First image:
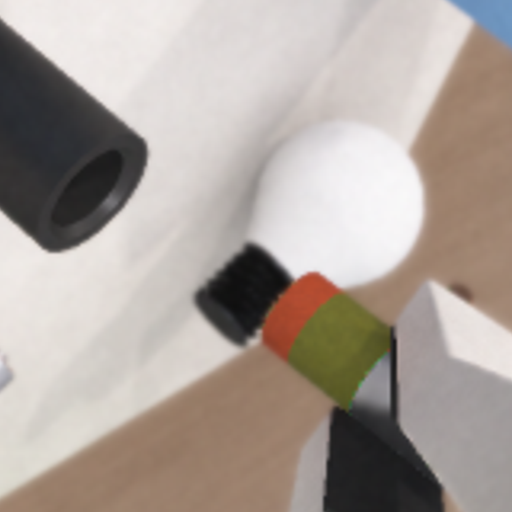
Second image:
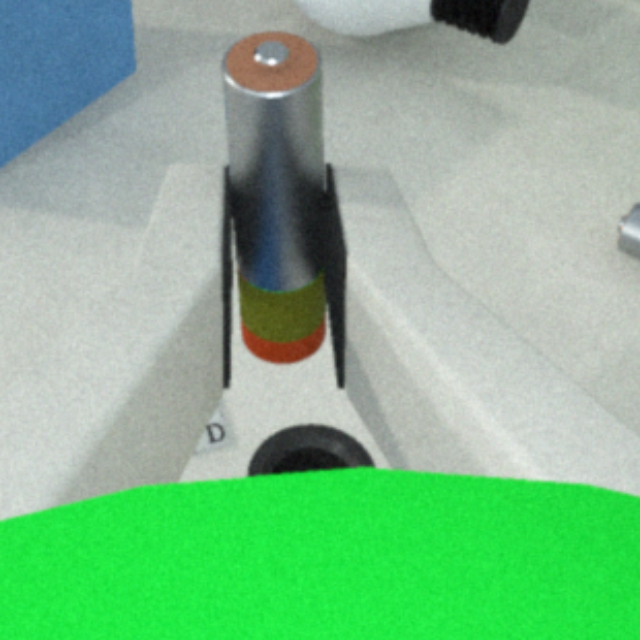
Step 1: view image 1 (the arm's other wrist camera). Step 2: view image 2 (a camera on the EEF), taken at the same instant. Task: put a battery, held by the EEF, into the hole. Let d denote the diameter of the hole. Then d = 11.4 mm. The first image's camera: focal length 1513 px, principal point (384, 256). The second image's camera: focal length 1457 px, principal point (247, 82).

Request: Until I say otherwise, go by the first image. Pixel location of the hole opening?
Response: (93, 194)
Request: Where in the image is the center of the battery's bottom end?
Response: (288, 306)
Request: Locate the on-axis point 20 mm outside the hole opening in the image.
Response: (214, 298)
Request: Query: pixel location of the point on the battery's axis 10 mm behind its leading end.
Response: (354, 358)
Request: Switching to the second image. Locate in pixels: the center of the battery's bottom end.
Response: (283, 332)
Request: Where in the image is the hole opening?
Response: (312, 478)
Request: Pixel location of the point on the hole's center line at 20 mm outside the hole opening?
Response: (316, 385)
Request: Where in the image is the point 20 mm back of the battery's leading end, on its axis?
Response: (278, 220)
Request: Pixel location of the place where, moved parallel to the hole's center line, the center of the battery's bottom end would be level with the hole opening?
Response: (281, 459)
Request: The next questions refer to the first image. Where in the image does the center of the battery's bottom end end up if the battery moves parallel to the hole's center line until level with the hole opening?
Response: (125, 167)
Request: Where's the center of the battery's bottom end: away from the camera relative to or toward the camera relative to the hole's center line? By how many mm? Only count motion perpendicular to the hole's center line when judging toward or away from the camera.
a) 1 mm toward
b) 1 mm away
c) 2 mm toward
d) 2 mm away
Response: d
